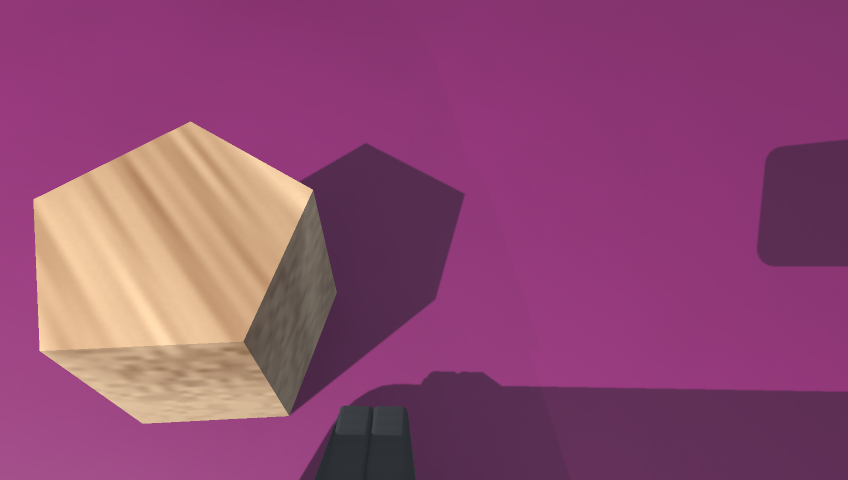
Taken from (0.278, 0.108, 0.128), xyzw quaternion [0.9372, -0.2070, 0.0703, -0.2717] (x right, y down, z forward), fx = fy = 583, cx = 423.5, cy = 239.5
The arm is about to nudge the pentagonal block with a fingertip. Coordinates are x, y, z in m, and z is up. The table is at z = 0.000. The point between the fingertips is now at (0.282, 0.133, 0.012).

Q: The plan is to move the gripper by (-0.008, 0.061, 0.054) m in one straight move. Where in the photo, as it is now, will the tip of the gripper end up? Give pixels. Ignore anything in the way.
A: (162, 43)

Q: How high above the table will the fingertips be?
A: 0.066 m

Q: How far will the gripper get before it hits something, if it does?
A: About 0.027 m
